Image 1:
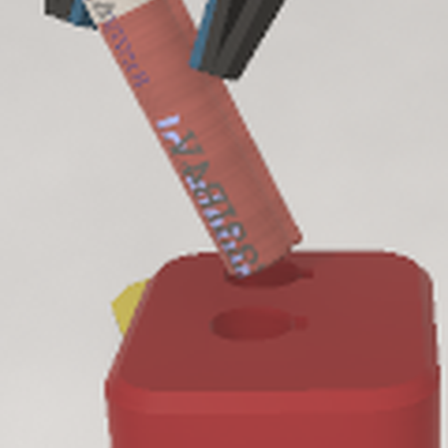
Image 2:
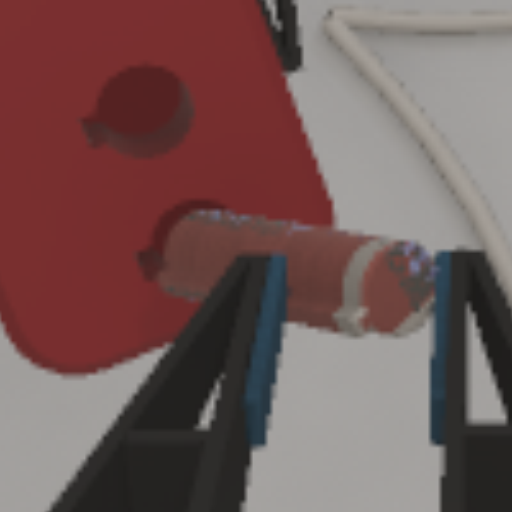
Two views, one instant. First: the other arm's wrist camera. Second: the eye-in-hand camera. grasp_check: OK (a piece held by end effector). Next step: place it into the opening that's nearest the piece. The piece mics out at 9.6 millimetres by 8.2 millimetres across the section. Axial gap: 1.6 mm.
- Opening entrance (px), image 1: (263, 273)
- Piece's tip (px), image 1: (262, 260)
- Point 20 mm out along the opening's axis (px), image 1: (254, 106)
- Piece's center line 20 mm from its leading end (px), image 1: (182, 106)
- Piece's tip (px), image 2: (200, 250)
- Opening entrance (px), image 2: (197, 244)
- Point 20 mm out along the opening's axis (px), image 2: (223, 304)
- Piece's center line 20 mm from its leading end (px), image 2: (308, 271)
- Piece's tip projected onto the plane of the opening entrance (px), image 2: (198, 246)
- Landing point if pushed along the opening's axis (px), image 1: (263, 273)

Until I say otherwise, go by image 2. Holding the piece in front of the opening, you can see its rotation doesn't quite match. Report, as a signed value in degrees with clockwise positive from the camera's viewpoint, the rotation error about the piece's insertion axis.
-10 degrees

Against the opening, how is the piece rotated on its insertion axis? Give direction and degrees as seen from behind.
Anticlockwise 10°

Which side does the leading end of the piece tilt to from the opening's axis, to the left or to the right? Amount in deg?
24° left

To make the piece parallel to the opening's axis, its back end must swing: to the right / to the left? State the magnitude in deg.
24° left
